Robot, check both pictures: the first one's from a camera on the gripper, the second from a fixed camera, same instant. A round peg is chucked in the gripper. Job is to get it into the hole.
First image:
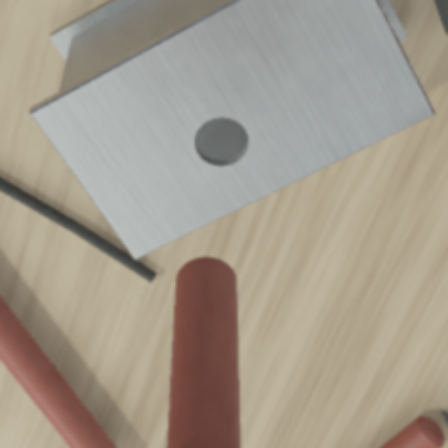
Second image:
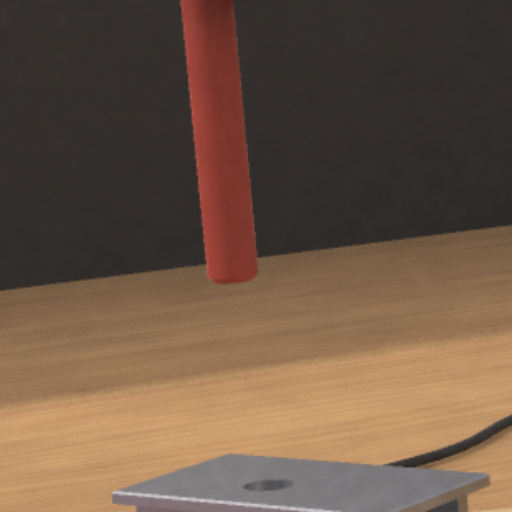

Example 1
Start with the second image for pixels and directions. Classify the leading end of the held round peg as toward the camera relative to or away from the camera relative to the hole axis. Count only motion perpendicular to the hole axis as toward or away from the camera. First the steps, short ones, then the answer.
The second image: leading end at [233, 280], hole at [268, 485]
The first image: leading end at [206, 278], hole at [221, 142]
Let g be the gap along the axis, d the offset away from the second image's camera, and s the offset to the right in the second image
s ≈ -3.3 mm
In the second image it looks 34.7 mm out along the axis: 0.98 g + 0.21 d = 34.7
In the first image it looks -2.6 mm across the axis (right is positive): -0.91 d + 0.41 s = -2.6
Solving: g = 35.1 mm, d = 1.4 mm
Answer: Away
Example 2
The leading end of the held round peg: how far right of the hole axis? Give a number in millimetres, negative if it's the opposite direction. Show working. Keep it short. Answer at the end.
Leading end at [233, 280], hole at [268, 485]
Gap along the axis ≈ 35.2 mm
Pushed straight in, it lands at [249, 484]
Its miss has a component of 19.2 px left
Scale that way ≈ 5.88 px/mm
Offset = 19.2 / 5.88 = 3.3 mm
Answer: -3.3
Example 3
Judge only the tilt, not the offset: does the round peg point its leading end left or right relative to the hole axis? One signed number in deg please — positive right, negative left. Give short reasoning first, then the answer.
Leading end at [233, 280]
30 mm back along its center line: [216, 101]
If it were straight, that would be at [219, 101]
The difference has a component of 3.1 px left
At about 6.05 px/mm, that's 3.1 / 6.05 = 0.5 mm
Its tail end leans asin(0.5 / 30) = 1° that way, so its leading end points right
Answer: 1
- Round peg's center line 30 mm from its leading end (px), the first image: [204, 427]
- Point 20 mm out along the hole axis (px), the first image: [223, 205]
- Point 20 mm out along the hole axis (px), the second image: [260, 369]
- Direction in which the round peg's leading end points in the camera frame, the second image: [0.08, 0.98, 0.19]
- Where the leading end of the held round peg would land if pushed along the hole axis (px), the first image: [205, 156]
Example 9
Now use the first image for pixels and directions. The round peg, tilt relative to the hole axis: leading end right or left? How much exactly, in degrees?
Right, 1°
